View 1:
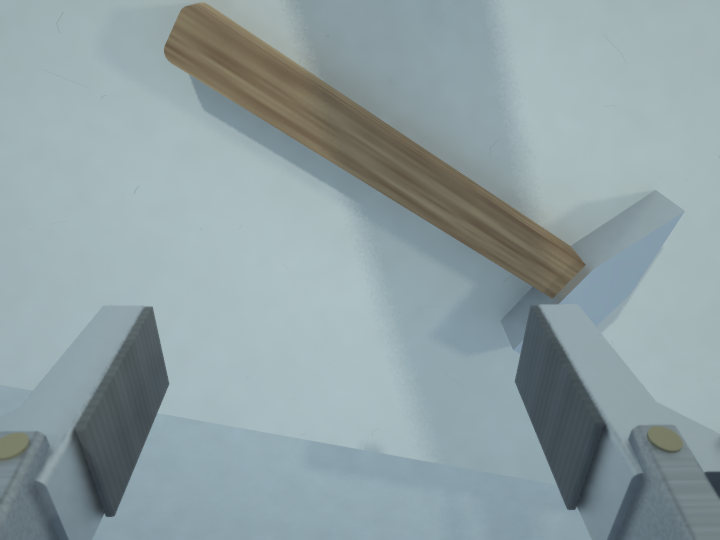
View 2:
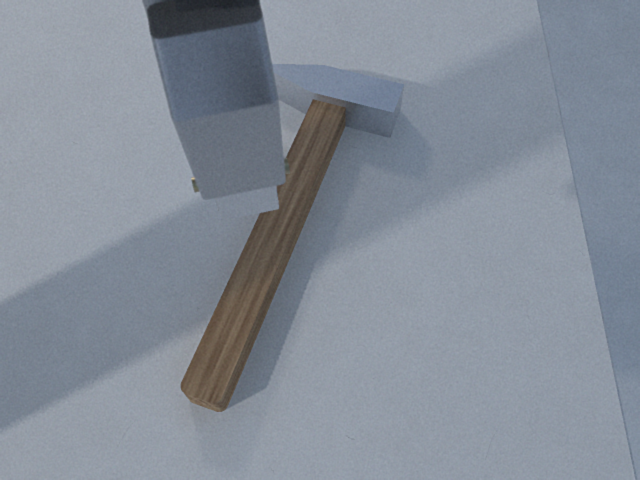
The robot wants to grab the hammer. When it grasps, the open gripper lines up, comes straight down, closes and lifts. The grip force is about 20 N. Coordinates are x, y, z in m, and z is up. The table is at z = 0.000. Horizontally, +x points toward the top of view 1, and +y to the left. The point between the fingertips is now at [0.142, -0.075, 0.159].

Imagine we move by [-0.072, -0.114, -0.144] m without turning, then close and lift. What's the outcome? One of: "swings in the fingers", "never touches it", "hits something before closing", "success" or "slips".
success

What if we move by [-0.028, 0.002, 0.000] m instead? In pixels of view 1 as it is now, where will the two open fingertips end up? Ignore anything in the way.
[174, 437] and [496, 434]

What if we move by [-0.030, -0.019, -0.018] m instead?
[273, 390] and [555, 388]
